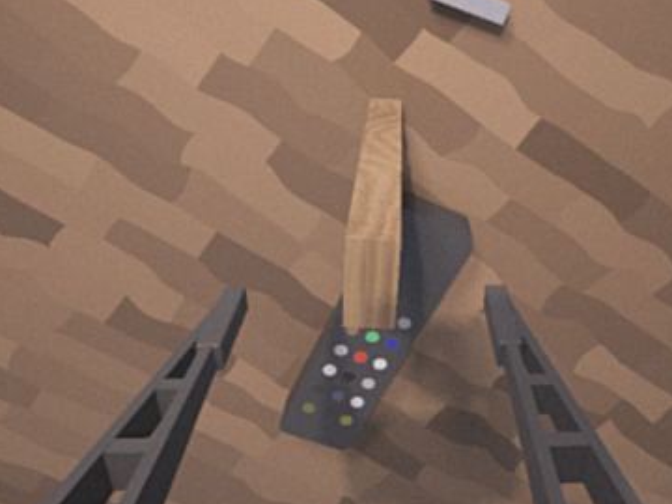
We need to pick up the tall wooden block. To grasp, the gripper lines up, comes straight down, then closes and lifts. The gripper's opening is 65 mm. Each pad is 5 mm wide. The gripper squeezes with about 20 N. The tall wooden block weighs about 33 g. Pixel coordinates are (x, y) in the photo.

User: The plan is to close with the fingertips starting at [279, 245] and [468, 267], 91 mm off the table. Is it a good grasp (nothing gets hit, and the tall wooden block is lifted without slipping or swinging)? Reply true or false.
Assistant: true
